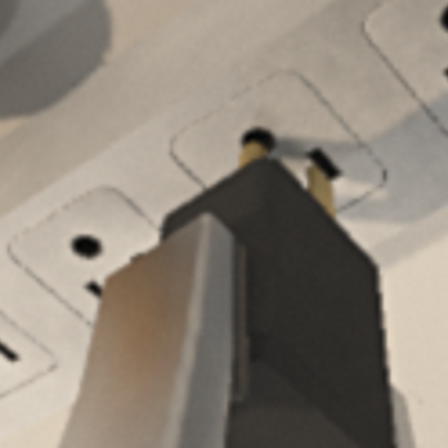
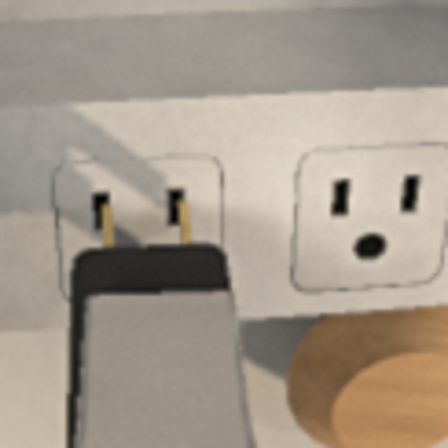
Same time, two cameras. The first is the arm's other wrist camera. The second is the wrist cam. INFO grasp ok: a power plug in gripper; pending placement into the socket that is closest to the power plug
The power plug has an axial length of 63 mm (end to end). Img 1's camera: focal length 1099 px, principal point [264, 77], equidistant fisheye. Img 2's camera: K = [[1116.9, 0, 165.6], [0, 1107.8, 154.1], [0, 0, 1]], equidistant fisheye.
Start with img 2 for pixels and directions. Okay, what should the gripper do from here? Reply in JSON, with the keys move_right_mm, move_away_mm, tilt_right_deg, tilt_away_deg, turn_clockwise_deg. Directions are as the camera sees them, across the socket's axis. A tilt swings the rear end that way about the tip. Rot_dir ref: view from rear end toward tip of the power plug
{"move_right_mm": -1.1, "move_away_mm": -0.1, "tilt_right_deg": 2, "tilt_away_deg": -2, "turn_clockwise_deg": 0}
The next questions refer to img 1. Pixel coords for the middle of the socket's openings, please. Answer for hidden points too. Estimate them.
[278, 163]
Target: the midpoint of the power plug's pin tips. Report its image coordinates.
[273, 175]
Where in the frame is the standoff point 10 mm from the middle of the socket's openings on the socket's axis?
[278, 198]
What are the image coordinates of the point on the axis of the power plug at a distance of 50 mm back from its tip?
[269, 377]
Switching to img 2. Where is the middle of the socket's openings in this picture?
[139, 233]
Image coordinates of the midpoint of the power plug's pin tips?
[147, 241]
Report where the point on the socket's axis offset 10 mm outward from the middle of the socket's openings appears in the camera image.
[142, 267]
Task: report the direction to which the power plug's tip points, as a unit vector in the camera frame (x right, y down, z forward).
[-0.05, -0.55, 0.84]
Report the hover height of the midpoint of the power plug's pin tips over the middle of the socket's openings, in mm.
2.6 mm
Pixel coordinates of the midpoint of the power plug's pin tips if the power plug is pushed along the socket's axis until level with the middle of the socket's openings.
[146, 233]
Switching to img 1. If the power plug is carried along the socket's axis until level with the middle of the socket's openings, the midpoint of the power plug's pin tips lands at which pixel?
[273, 166]
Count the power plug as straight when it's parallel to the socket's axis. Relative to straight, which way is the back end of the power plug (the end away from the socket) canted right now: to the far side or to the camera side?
Camera side
